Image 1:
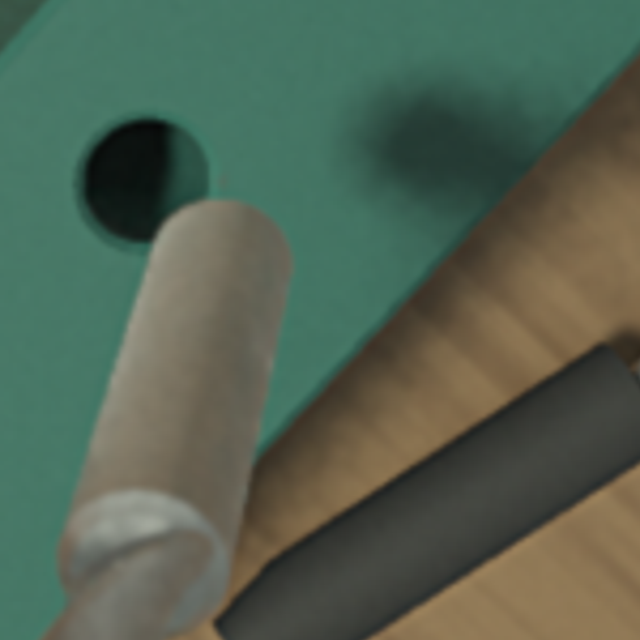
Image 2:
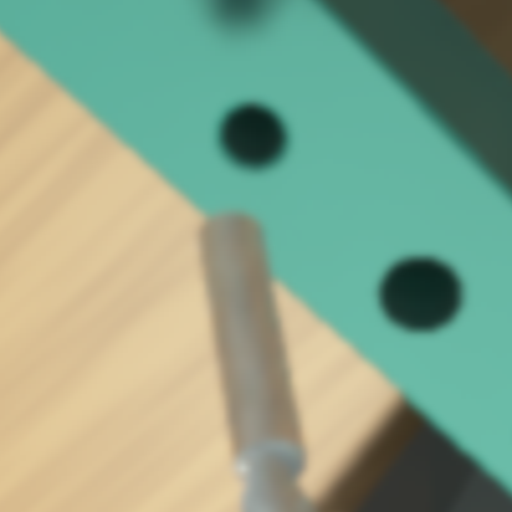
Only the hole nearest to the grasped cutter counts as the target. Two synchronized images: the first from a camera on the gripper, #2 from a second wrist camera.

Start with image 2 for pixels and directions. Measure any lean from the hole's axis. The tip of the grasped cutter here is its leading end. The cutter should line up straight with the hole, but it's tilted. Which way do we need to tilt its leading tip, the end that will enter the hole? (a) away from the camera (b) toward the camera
a

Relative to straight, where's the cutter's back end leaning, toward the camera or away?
It's leaning away from the camera.

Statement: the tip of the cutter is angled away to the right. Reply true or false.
false

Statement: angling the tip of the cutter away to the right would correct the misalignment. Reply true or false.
true

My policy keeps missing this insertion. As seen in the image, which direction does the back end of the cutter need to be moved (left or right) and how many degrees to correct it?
Left, 12.3 degrees

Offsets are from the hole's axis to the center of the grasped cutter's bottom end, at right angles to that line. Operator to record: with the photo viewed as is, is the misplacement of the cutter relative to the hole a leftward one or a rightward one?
Leftward
